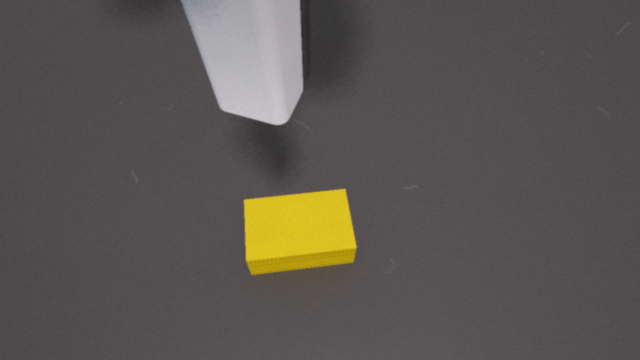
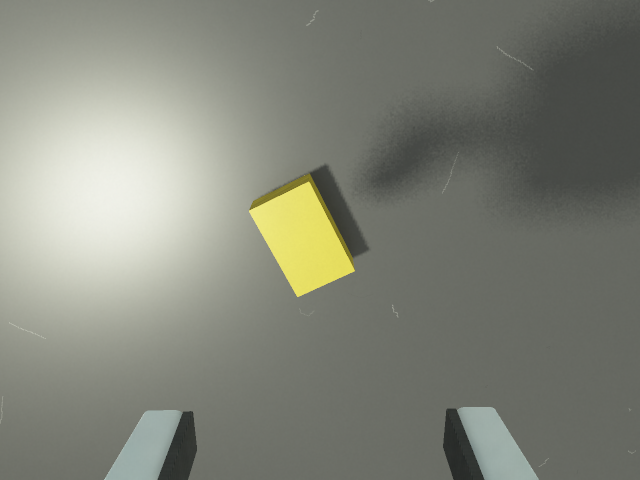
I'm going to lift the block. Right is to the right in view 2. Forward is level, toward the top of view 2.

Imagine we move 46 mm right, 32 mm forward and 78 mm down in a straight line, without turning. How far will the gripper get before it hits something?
All the way
